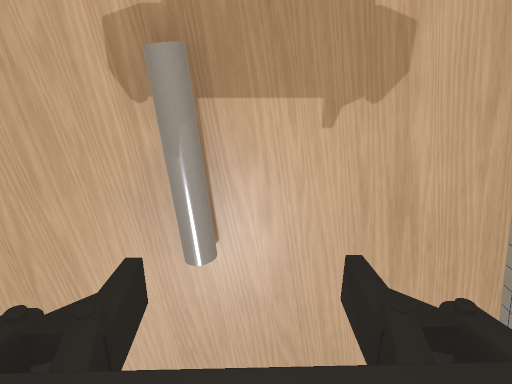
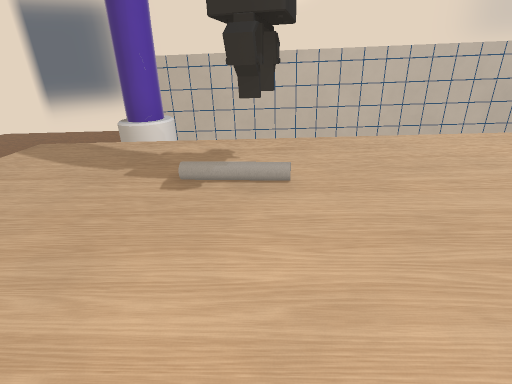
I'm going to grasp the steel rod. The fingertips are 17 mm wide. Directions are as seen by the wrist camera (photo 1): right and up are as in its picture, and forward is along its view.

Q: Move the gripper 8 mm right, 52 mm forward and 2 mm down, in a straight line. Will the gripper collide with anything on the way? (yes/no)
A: no
